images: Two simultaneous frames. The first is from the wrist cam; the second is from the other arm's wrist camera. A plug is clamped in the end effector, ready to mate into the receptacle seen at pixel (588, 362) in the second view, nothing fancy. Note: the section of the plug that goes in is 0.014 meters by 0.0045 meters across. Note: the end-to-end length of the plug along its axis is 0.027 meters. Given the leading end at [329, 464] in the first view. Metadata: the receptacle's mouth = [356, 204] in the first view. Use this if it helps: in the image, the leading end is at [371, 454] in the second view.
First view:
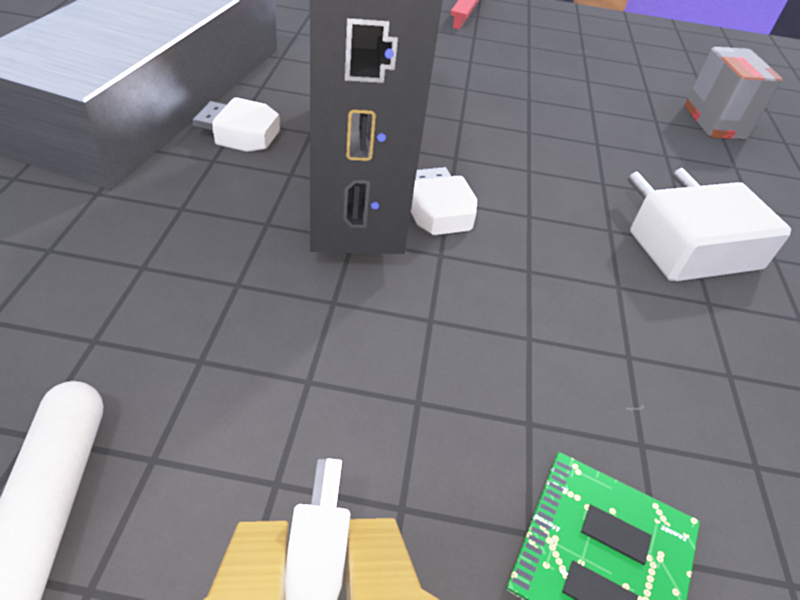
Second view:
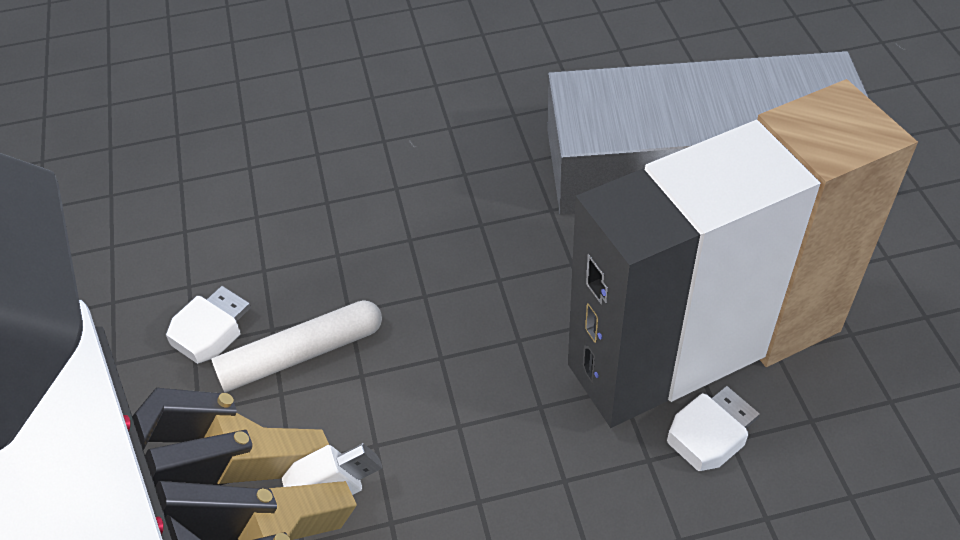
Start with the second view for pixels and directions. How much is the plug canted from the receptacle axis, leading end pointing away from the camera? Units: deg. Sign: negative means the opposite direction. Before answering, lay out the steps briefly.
If it were straight, the plug would be seen about 85° from end-on
It's seen about 105° from end-on
Its rear end leans 105 - 85 = 20° further from the camera, so its leading end points nearer to the camera
=> -20

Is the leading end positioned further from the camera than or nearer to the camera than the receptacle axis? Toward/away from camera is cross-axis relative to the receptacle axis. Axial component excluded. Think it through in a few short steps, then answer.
The second view: leading end at [371, 454], receptacle at [588, 362]
The first view: leading end at [329, 464], receptacle at [356, 204]
Let g be the gap along the axis, d the offset away from the second view's camera, and s the offset downward in the second view
s ≈ -1.9 mm
In the second view it looks 72.7 mm out along the axis: 0.95 g + 0.31 d = 72.7
In the first view it looks -7.4 mm across the axis (right is positive): -0.56 d + 0.83 s = -7.4
Solving: g = 73.1 mm, d = 10.4 mm
=> Further

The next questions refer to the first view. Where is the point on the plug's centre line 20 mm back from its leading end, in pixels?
[314, 574]

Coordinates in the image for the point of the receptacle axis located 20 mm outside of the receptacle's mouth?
[358, 254]

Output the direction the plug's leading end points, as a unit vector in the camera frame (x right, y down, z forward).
[0.09, -0.90, 0.43]

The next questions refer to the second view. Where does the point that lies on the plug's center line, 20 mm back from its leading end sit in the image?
[315, 483]

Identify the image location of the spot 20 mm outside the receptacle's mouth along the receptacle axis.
[533, 387]

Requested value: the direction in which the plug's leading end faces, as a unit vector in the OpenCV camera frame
[0.88, -0.46, -0.08]

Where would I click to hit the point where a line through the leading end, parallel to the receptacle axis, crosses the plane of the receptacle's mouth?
[577, 361]

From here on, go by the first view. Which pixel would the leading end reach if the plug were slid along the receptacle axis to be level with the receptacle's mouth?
[330, 226]

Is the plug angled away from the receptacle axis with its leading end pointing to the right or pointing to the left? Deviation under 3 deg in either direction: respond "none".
Right

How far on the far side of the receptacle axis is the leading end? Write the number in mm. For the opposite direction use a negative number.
7.8

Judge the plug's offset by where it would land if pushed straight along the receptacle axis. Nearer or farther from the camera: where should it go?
nearer
